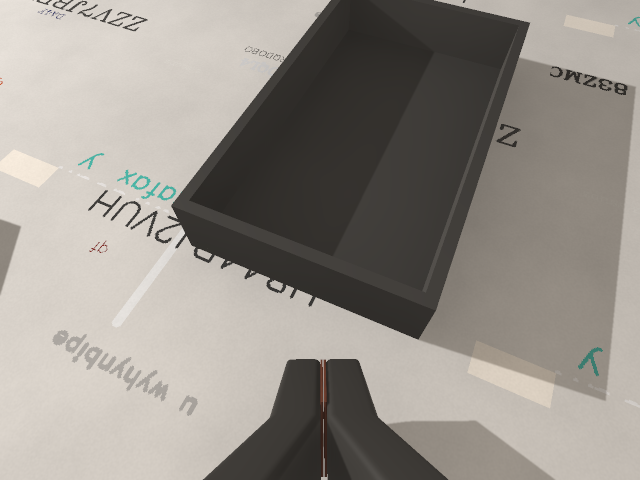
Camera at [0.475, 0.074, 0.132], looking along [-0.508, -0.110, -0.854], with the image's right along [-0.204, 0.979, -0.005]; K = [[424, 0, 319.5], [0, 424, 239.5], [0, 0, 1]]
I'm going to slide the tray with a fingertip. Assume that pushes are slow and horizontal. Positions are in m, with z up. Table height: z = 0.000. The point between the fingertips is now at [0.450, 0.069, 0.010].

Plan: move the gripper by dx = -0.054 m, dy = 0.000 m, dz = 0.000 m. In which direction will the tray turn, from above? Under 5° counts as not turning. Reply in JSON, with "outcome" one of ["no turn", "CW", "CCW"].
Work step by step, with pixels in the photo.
The push goes from [323, 392] to [354, 231].
In the photo, it goes mostly up.
The center of mass is at [374, 133].
The push's line passes through the center of mass.
Pushing up, through the center of mass, slides it with almost no turn.
Answer: {"outcome": "no turn"}

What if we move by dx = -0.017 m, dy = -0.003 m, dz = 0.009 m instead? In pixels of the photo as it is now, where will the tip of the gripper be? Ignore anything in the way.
[325, 320]

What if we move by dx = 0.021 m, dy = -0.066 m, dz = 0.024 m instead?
[9, 402]

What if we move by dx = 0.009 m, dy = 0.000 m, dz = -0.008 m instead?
[317, 430]

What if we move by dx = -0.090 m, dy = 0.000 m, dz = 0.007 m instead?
[371, 140]
